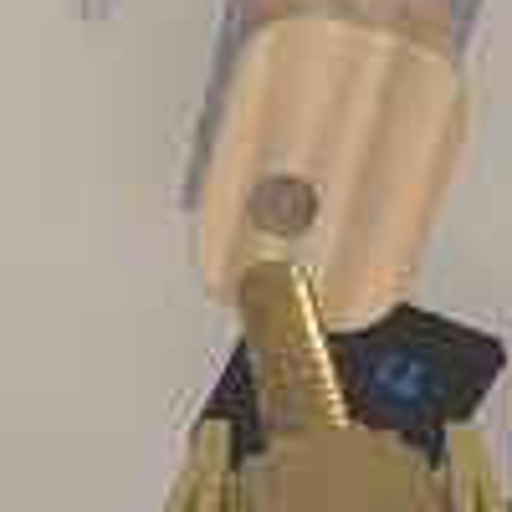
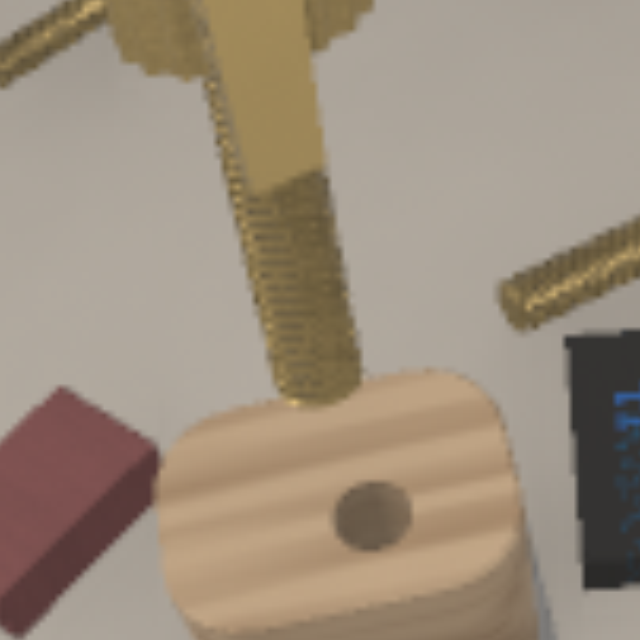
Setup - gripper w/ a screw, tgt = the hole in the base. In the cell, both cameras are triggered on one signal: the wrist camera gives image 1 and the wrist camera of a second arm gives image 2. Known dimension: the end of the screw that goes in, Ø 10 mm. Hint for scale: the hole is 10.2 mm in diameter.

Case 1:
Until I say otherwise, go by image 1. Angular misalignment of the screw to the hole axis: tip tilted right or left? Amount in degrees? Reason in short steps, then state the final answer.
Tip at [273, 288]
30 mm back along its center line: [307, 427]
If it were straight, that would be at [260, 412]
The difference has a component of 48.2 px right
At about 8.86 px/mm, that's 48.2 / 8.86 = 5.4 mm
Its back end leans asin(5.4 / 30) = 10° that way, so its tip points left
Answer: 10° left
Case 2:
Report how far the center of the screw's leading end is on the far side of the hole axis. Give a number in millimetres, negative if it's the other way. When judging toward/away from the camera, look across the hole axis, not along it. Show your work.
Image 1: tip at [273, 288], hole at [283, 206]
Image 2: tip at [320, 380], hole at [372, 515]
Let g be the gap along the axis, d the offset away from image 1's camera, and s the offset to the right in image 1
s ≈ -0.2 mm
In image 1 it looks 10.5 mm out along the axis: 0.41 g + 0.91 d = 10.5
In image 2 it looks 15.7 mm out along the axis: 0.55 g + 0.08 d + 0.83 s = 15.7
Solving: g = 29.1 mm, d = -1.6 mm
Answer: -1.6
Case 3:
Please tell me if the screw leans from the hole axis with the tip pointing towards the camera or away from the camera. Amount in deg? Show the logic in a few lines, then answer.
Tip at [273, 288]
30 mm back along its center line: [307, 427]
If it were straight, that would be at [260, 412]
The difference has a component of 13.7 px away from the camera
At about 7.47 px/mm, that's 13.7 / 7.47 = 1.8 mm
Its back end leans asin(1.8 / 30) = 3° that way, so its tip points towards the camera
Answer: 3° towards
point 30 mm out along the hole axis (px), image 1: [273, 302]
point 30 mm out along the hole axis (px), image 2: [331, 369]
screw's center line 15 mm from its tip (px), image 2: [296, 271]
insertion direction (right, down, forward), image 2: [0.04, 0.52, 0.85]
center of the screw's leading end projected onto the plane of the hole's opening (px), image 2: [361, 521]
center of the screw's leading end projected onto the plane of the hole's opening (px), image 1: [282, 195]
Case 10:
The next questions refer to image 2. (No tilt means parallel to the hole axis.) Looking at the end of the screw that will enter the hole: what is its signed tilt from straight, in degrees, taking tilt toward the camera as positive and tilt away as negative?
11°
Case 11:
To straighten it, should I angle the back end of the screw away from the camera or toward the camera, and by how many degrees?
Toward the camera, 11 degrees
